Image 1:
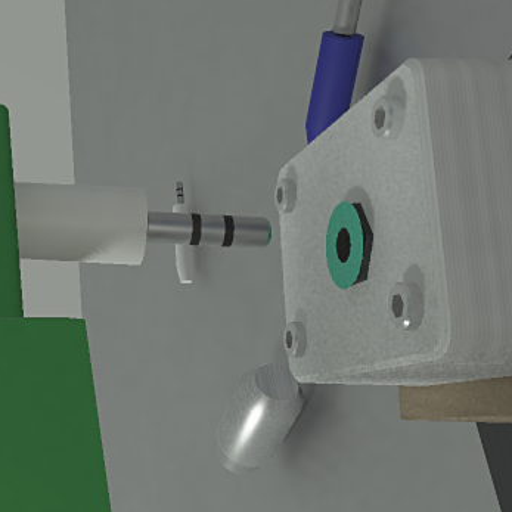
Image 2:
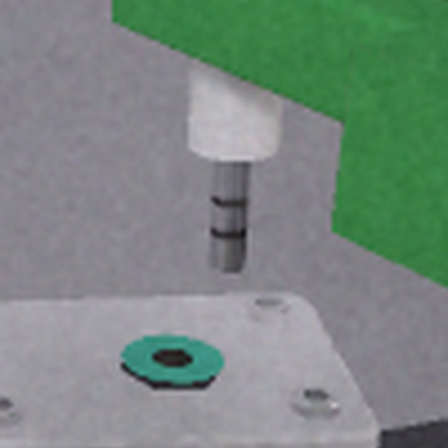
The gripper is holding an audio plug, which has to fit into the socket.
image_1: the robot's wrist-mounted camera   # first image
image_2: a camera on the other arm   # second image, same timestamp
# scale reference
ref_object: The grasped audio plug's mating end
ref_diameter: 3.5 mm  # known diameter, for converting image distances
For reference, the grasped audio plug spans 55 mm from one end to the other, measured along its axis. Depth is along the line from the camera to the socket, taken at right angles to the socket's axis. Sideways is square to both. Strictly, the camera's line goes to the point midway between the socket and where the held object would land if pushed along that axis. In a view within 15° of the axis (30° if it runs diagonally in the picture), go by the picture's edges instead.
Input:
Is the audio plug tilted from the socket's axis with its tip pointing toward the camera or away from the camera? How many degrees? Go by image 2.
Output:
toward, 2°
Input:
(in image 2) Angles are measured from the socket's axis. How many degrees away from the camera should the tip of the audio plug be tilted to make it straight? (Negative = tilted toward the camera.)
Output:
2°
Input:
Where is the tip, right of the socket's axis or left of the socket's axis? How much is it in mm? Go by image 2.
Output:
right, 4.5 mm
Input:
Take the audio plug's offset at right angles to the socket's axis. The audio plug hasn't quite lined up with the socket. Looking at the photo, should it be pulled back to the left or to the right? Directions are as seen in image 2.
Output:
It should be pulled back to the left.
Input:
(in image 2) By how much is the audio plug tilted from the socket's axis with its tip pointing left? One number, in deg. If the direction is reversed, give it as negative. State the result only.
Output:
-1
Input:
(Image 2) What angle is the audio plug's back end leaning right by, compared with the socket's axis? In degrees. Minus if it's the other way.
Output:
-1
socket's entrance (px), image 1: (343, 245)
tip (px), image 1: (268, 233)
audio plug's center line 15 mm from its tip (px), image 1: (131, 226)
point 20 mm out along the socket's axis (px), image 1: (169, 241)
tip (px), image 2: (226, 270)
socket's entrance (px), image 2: (172, 358)
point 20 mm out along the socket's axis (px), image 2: (185, 186)
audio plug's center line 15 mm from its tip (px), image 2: (233, 135)
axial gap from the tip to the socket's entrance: 10.2 mm
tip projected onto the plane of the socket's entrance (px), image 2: (219, 356)
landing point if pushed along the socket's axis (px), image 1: (361, 235)
